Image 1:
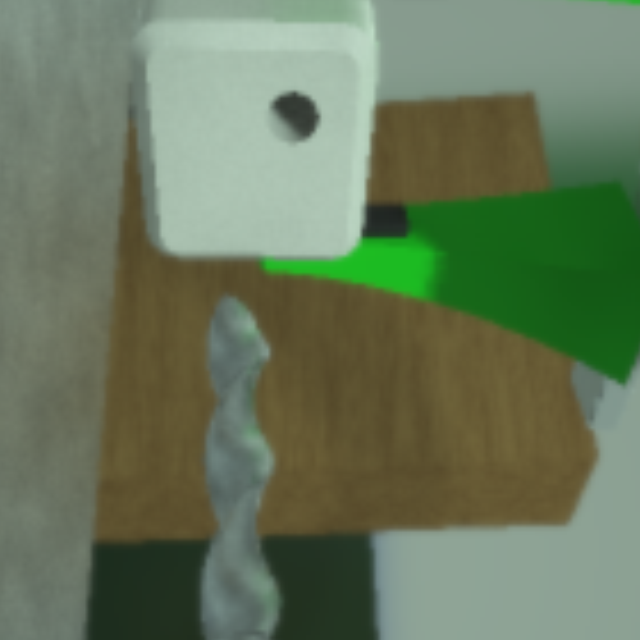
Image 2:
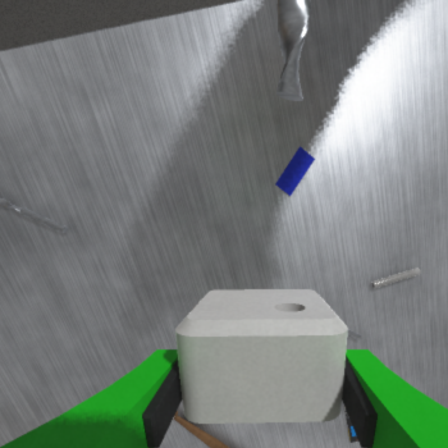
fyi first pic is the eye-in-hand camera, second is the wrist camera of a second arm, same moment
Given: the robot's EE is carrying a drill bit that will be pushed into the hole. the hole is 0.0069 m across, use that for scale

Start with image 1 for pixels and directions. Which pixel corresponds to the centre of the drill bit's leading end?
[238, 318]
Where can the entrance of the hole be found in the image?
[292, 118]
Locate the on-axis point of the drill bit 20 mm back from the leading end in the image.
[239, 450]
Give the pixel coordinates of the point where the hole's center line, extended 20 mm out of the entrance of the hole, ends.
[293, 202]
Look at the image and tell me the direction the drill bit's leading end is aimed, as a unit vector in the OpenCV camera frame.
[-0.03, -0.75, 0.66]
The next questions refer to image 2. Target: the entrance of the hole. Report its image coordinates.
[289, 307]
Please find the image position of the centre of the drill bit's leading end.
[289, 96]
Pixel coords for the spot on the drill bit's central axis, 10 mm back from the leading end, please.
[293, 32]
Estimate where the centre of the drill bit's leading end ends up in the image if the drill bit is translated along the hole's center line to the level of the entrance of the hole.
[286, 300]
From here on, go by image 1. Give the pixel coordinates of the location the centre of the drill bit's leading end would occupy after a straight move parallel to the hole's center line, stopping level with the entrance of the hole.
[248, 119]
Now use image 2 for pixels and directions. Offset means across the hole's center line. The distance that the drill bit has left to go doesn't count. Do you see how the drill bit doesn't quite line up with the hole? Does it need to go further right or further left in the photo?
It needs to go further right.
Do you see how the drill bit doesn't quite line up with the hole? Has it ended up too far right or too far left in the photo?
It's ended up too far left.
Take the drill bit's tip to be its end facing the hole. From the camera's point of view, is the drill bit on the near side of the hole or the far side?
The far side.
